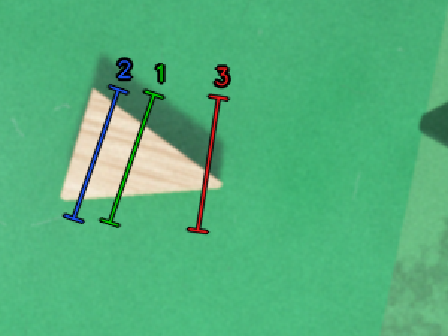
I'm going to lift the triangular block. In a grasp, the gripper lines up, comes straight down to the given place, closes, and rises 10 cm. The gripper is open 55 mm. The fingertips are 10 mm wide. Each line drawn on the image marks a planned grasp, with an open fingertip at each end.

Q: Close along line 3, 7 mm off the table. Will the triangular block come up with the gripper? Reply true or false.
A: true
